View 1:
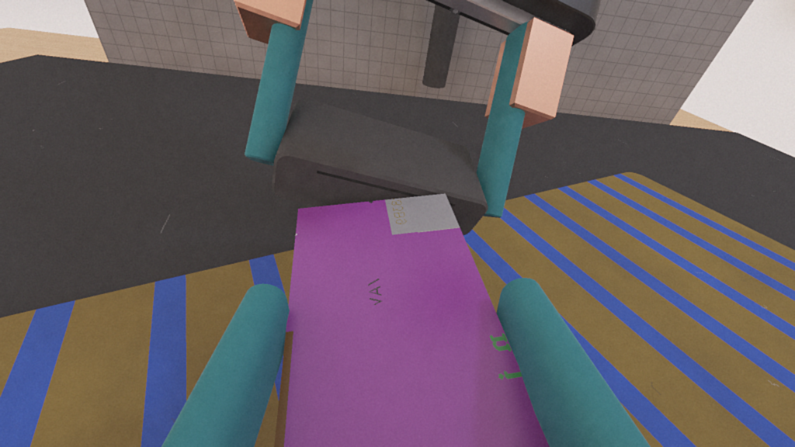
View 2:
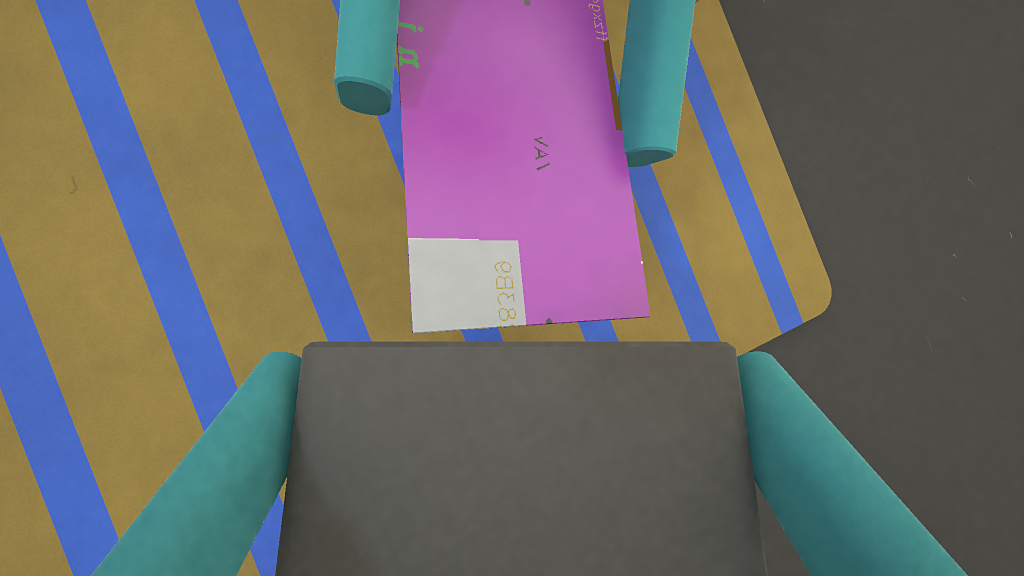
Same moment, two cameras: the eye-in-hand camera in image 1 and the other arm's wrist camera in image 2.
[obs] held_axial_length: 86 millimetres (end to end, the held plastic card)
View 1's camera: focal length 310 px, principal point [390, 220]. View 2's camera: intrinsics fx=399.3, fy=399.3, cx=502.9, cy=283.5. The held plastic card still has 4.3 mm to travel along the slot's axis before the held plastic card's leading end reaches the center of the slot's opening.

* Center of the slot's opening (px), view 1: [390, 189]
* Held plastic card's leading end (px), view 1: [373, 201]
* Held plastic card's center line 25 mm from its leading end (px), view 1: [381, 253]
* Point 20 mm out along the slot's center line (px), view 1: [392, 230]
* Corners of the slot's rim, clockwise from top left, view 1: [320, 171], [453, 203], [451, 206], [319, 173]
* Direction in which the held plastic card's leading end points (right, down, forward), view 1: [-0.14, -0.69, 0.71]
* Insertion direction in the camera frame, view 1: [-0.03, -0.73, 0.68]
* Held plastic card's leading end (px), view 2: [544, 324]
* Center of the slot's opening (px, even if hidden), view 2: [519, 343]
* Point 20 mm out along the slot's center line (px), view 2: [518, 247]
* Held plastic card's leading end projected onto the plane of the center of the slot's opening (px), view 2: [545, 345]
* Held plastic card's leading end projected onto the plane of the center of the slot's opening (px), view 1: [373, 193]
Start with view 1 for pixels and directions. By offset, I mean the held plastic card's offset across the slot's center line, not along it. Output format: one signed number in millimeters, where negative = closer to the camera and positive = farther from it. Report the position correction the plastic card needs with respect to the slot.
-1.8
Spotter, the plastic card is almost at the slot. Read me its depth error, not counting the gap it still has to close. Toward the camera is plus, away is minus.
-1.8 mm
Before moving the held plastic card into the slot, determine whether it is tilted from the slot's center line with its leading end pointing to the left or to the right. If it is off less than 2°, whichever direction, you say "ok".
Left
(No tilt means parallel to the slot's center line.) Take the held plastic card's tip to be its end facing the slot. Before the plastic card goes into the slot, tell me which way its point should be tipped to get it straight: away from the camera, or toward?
Toward
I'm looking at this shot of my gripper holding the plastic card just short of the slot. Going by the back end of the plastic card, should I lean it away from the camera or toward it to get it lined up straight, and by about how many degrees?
Away from the camera, 2.8°
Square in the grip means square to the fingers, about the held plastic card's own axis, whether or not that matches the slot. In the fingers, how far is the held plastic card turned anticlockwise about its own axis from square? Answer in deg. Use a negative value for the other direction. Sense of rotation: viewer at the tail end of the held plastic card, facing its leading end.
1.0
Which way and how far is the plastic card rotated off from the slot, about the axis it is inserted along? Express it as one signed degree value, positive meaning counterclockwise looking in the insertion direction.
+19.8°
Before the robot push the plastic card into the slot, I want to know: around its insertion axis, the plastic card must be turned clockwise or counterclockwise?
Clockwise
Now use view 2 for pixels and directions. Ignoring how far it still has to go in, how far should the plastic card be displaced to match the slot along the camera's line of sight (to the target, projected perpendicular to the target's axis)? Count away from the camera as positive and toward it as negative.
-4.1 mm
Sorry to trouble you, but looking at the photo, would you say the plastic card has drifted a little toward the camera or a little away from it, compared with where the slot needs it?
away
